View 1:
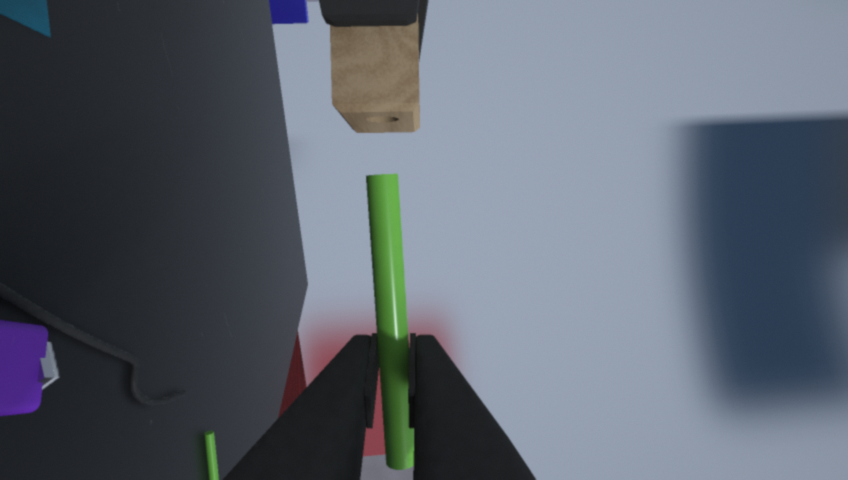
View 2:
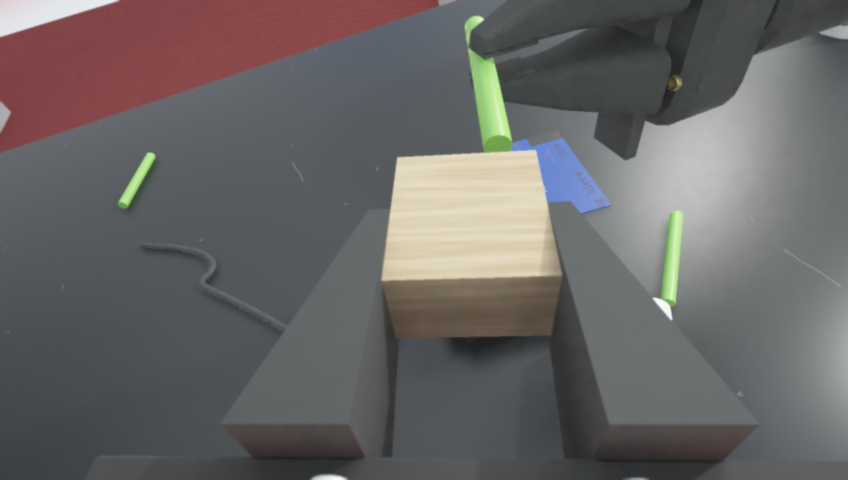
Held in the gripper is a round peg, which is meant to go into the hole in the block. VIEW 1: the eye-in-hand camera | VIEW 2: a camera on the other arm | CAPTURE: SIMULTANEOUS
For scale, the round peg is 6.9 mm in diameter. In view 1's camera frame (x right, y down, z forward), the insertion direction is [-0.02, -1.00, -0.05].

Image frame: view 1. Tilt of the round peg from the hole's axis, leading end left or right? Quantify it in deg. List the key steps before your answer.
Leading end at x=381, y=174
50 mm back along its center line: x=397, y=400
If it were straight, that would be at x=387, y=404
The difference has a component of 10.2 px right
At about 4.54 px/mm, that's 10.2 / 4.54 = 2.2 mm
Its rear end leans asin(2.2 / 50) = 3° that way, so its leading end points left
Answer: left, 3°
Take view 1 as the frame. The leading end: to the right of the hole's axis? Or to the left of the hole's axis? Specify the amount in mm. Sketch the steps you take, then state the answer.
Leading end at x=381, y=174, hole at x=382, y=119
Gap along the axis ≈ 12.2 mm
Pushed straight in, it lands at x=380, y=116
Its miss has a component of 1.7 px left
Scale that way ≈ 4.66 px/mm
Offset = 1.7 / 4.66 = 0.4 mm
Answer: left, 0.4 mm
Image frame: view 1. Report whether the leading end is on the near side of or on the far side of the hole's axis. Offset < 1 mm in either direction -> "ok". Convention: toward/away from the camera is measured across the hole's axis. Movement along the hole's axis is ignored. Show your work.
View 1: leading end at x=381, y=174, hole at x=382, y=119
View 2: leading end at x=497, y=146, hole at x=488, y=179
Let g be the gap along the axis, d the offset away from view 1's camera, and s the offset to the right in view 1
s ≈ -0.4 mm
In view 1 it looks 11.5 mm out along the axis: 0.98 g + 0.18 d = 11.5
In view 2 it looks 2.9 mm across the axis (right is positive): -1.0 d = 2.9
Solving: g = 12.3 mm, d = -2.9 mm
Answer: near side
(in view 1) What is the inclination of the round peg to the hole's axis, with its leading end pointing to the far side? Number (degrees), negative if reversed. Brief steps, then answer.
If it were straight, the round peg would be seen about 86° from end-on
It's seen about 88° from end-on
Its rear end leans 88 - 86 = 2° to the far side, so its leading end points to the near side
Answer: -2
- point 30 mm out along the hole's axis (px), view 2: x=482, y=108
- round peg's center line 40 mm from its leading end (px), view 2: x=482, y=63
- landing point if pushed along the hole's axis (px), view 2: x=501, y=178
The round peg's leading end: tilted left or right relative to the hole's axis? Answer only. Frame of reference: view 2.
right
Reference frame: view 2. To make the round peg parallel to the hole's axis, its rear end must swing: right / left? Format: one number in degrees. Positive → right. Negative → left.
2
